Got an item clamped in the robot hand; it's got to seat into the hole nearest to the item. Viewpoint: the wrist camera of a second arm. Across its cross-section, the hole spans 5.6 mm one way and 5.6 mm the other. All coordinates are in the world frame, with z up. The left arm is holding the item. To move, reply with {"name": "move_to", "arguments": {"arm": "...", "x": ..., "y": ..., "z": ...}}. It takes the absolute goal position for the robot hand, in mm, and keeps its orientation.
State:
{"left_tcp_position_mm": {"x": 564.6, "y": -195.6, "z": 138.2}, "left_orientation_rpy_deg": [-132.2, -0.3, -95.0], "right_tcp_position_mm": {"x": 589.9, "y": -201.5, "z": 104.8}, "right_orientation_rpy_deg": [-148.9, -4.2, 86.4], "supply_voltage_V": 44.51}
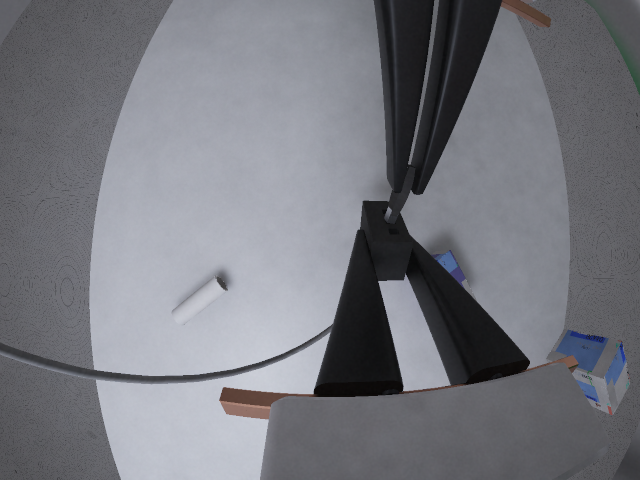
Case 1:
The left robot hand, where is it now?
{"x": 564.6, "y": -195.6, "z": 138.2}
